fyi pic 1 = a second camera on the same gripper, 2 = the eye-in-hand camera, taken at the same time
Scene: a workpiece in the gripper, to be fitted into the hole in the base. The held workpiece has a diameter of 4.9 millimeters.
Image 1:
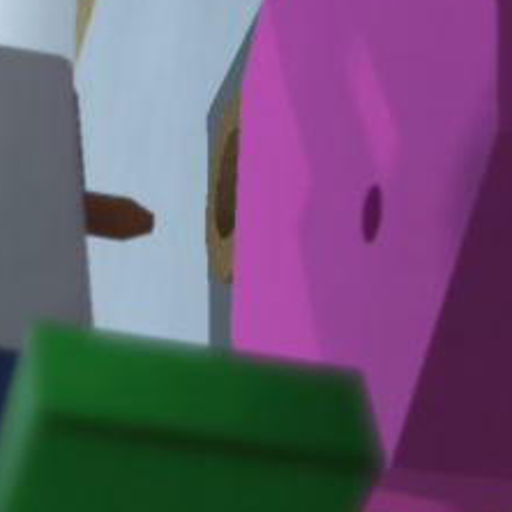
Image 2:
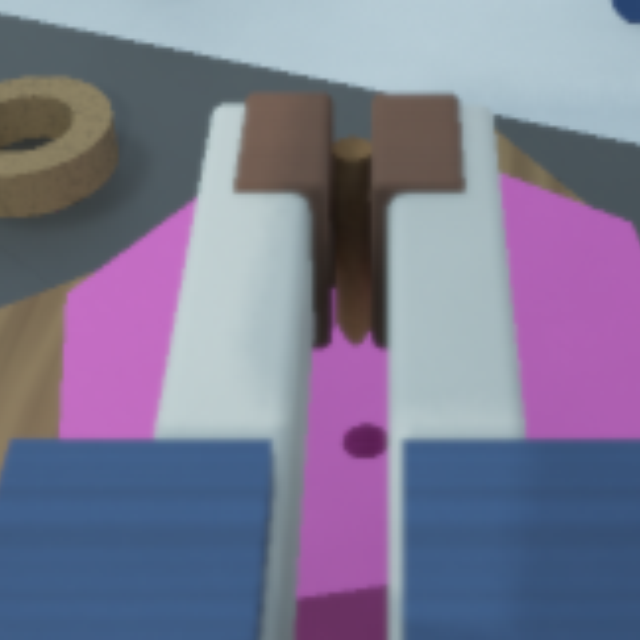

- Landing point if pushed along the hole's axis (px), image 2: [365, 479]
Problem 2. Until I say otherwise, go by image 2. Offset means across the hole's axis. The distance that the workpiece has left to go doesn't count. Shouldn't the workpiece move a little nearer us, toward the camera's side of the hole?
No
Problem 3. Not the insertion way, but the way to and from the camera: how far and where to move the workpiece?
8 mm farther from the camera
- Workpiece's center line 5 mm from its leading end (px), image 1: [108, 216]
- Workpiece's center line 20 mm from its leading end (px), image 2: [353, 220]
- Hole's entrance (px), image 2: [365, 440]
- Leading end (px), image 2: [355, 339]
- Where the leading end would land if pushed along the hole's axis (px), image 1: [384, 253]
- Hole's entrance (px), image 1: [371, 213]
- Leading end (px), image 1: [152, 223]
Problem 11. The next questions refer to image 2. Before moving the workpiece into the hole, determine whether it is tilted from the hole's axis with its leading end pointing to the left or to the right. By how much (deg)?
Left, 2 deg
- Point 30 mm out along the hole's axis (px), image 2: [354, 284]
